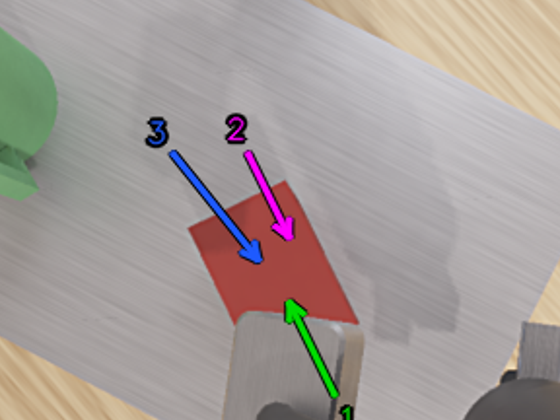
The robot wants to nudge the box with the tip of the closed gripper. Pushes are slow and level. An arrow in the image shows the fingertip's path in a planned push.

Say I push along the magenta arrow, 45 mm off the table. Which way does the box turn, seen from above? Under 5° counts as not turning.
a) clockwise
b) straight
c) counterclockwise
a
